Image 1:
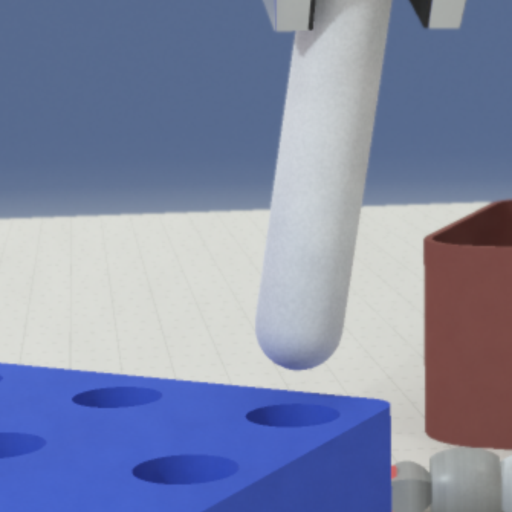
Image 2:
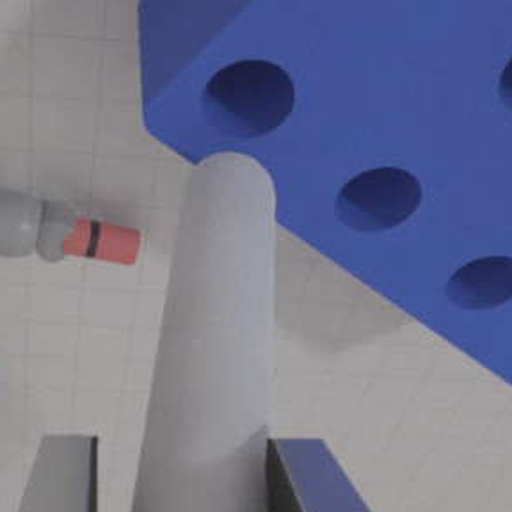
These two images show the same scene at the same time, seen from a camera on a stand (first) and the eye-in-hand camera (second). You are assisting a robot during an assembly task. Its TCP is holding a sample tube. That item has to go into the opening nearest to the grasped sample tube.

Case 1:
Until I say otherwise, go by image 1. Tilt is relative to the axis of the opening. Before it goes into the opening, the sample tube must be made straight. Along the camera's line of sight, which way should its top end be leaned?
Toward the camera

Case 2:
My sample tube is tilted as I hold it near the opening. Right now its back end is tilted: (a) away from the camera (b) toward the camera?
a

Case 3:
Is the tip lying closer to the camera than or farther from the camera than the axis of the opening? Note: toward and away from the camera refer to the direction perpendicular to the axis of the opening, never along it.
farther
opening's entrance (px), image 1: (292, 415)
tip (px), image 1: (292, 368)
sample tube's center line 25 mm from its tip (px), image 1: (309, 250)
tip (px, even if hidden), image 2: (230, 170)
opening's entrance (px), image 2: (247, 100)
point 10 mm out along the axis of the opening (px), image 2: (254, 128)
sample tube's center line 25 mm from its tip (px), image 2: (223, 252)
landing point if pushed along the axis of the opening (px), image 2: (227, 152)
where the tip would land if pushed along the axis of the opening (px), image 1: (293, 399)

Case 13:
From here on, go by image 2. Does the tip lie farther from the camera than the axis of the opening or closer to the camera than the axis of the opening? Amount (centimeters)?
1.17 cm farther

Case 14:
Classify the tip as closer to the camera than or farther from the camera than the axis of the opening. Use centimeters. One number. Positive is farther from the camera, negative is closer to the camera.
+1.17
